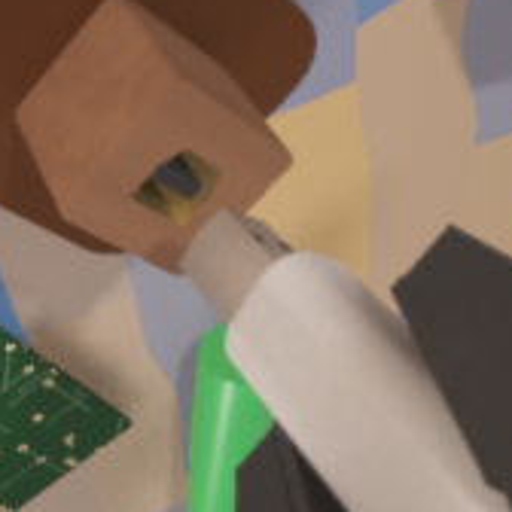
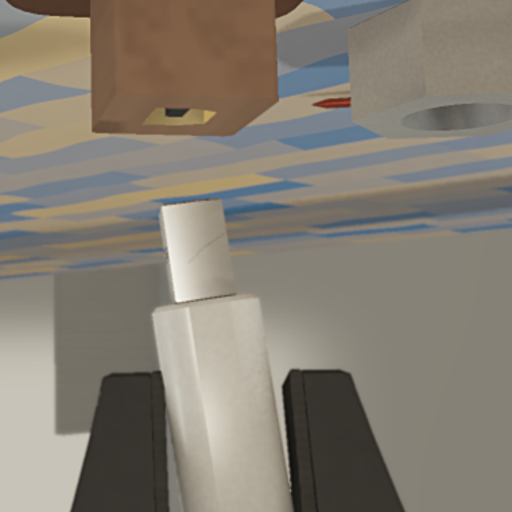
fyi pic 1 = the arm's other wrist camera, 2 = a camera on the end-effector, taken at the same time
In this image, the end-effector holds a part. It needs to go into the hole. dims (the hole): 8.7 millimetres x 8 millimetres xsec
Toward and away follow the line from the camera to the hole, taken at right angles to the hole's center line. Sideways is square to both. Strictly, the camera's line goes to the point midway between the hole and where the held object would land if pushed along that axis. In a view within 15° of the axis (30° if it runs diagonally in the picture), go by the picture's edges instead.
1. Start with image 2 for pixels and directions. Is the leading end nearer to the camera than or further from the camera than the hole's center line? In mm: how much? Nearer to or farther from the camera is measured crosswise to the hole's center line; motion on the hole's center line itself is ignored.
nearer, 0.1 mm
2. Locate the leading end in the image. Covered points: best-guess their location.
(189, 205)
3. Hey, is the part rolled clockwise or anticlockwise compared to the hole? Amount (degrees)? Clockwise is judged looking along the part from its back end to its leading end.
anticlockwise, 10.0°
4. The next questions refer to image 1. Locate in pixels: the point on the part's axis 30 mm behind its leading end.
(398, 437)
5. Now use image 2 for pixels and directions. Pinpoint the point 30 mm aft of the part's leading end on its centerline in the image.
(227, 451)
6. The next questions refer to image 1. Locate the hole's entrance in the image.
(180, 186)
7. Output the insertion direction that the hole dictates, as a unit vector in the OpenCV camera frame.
[-0.29, -0.65, 0.70]
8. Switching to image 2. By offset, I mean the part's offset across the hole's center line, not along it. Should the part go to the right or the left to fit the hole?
It should go to the left.
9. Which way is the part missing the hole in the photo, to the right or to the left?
It's missing it to the right.
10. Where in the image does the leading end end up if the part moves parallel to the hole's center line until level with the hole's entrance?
(187, 116)
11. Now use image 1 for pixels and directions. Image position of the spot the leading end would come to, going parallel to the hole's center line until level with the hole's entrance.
(183, 179)
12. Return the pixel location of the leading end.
(224, 243)
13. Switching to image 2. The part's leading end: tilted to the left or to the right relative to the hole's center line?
left
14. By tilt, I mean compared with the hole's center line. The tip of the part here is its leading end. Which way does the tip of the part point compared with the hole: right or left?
Left
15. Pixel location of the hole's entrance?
(179, 117)
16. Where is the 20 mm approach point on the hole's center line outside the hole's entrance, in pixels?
(183, 276)
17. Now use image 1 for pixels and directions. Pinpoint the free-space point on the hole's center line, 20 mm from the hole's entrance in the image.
(256, 307)
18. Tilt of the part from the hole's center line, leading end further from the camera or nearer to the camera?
further
